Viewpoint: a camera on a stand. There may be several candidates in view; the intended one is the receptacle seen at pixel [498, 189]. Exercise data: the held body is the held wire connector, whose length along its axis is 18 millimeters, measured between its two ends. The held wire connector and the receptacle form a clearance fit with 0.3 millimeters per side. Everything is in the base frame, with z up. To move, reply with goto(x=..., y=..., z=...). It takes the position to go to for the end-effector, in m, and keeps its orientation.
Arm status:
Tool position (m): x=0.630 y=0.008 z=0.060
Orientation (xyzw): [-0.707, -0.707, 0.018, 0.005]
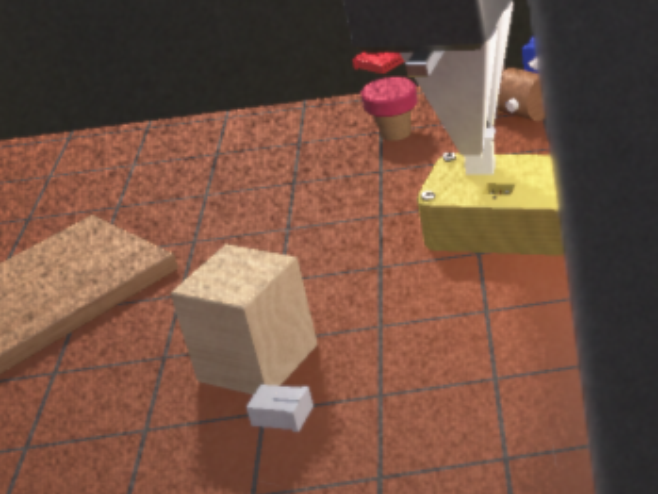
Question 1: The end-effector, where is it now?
x=0.630 y=0.008 z=0.060
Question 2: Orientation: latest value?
[-0.707, -0.707, 0.018, 0.005]
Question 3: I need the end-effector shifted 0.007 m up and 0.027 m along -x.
goto(x=0.603, y=0.008, z=0.067)
